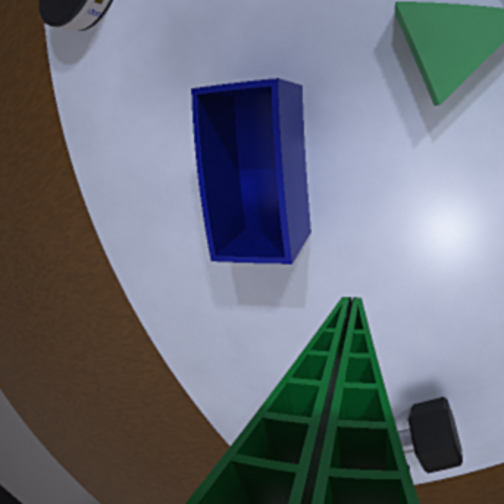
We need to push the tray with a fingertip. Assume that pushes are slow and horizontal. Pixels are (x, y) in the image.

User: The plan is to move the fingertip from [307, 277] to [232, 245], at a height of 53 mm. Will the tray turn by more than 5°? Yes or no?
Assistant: Yes
